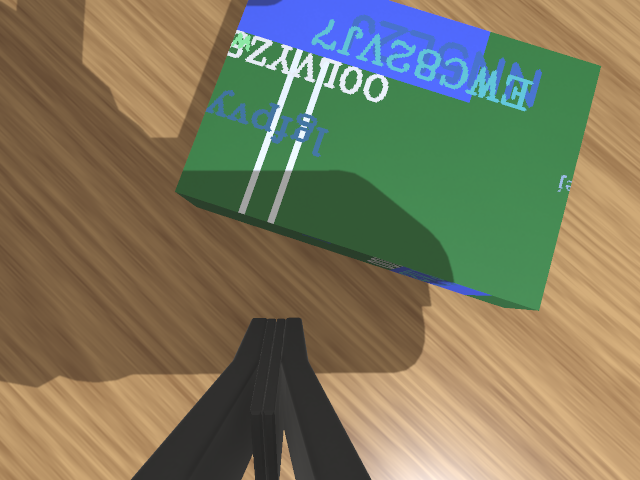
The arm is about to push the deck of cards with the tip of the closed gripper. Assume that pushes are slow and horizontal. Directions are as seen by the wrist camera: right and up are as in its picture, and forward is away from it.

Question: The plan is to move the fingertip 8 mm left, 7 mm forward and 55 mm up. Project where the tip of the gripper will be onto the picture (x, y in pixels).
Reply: [254, 156]

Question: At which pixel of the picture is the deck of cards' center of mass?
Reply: [387, 140]

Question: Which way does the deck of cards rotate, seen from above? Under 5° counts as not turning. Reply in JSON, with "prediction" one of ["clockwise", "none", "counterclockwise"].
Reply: {"prediction": "clockwise"}

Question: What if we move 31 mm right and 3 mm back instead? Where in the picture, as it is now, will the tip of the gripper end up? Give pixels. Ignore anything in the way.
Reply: [395, 354]
